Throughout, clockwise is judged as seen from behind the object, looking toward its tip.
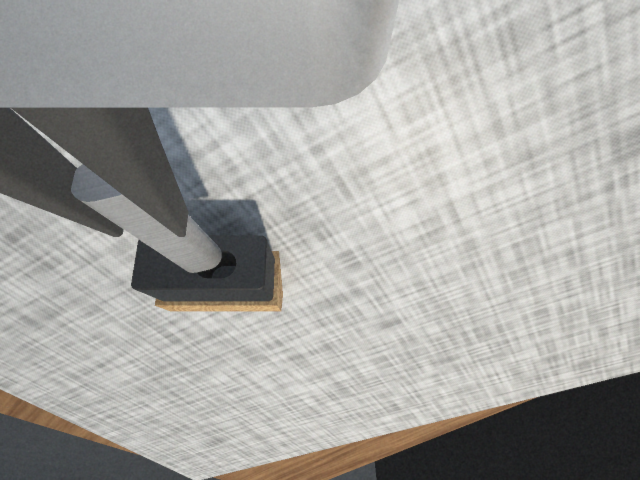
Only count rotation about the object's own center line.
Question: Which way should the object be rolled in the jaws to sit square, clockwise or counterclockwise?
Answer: Clockwise
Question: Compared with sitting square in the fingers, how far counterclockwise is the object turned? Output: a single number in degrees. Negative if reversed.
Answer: 14
